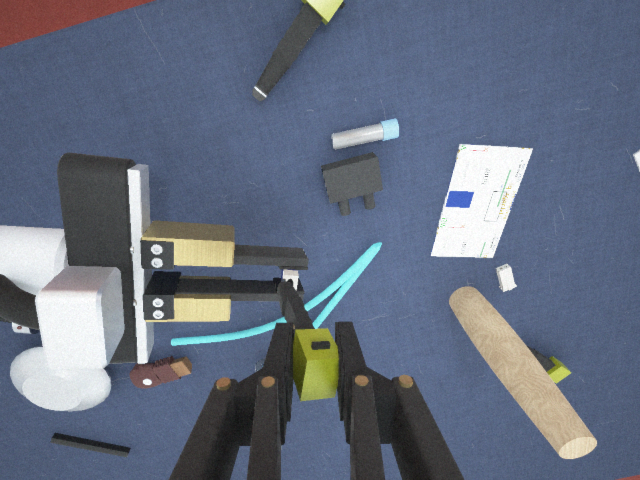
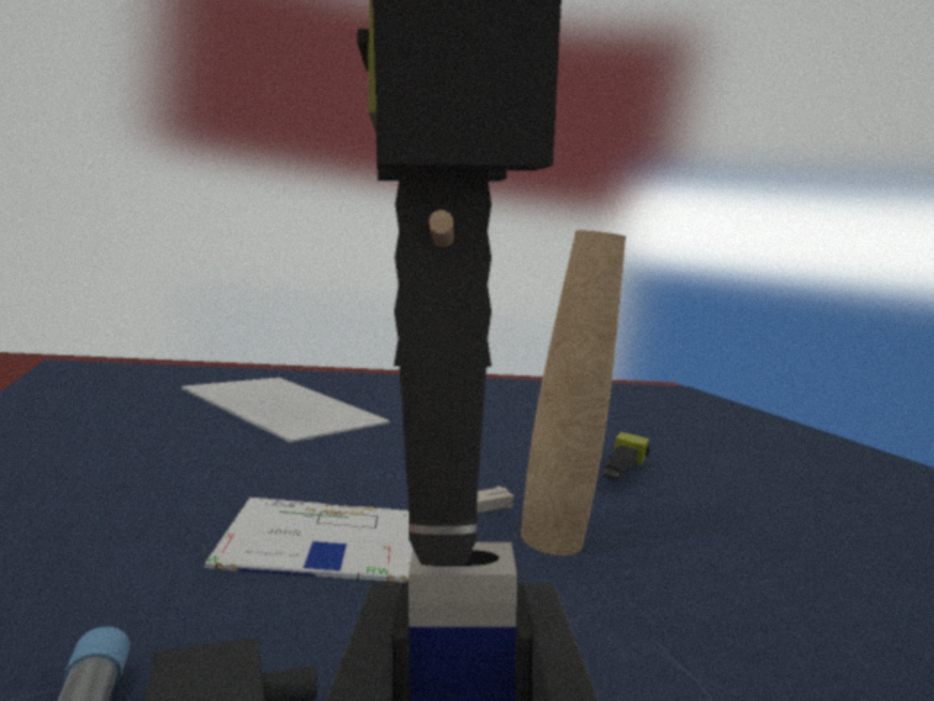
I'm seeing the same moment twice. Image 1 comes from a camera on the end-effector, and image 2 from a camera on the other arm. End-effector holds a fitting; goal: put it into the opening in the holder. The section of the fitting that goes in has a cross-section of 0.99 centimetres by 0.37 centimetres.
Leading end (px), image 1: (282, 283)
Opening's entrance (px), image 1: (289, 286)
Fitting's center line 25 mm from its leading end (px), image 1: (291, 304)
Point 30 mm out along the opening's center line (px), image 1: (290, 312)
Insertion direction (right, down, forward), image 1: [-0.09, -0.36, 0.93]
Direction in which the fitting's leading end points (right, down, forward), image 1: [-0.28, -0.37, 0.88]
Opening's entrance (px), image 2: (462, 557)
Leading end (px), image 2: (442, 563)
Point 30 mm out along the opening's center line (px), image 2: (462, 363)
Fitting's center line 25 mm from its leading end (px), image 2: (443, 388)
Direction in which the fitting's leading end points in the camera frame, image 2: [0.00, 1.00, -0.05]
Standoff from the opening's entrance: 1.7 mm
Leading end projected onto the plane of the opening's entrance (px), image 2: (442, 574)
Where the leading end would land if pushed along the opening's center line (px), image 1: (282, 282)

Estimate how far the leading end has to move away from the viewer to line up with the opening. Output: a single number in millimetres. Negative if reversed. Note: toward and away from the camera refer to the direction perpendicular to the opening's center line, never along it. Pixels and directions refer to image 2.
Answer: 4.7

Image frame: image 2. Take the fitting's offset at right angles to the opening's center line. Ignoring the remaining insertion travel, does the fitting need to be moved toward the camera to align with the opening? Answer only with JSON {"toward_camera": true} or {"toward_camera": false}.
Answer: {"toward_camera": false}

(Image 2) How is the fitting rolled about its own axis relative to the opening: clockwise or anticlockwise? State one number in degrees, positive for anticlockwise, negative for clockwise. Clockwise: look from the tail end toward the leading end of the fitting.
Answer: 0

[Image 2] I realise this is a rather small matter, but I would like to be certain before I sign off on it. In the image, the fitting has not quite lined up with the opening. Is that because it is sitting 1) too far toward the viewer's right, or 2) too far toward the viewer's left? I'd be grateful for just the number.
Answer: 2

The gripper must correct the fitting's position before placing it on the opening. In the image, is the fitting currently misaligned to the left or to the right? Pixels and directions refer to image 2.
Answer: To the left

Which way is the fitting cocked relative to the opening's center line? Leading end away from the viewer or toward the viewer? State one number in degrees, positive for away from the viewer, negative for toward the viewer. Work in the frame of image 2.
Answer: -11

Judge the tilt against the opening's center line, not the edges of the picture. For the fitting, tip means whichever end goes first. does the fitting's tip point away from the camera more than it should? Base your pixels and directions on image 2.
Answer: no

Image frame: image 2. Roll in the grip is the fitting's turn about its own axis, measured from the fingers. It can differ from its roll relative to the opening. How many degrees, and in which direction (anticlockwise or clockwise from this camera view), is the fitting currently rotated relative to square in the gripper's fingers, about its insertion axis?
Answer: 9°, clockwise

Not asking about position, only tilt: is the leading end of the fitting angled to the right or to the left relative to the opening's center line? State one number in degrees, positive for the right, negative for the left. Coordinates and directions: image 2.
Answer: 0

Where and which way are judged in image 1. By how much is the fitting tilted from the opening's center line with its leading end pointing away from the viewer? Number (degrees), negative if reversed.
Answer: -1
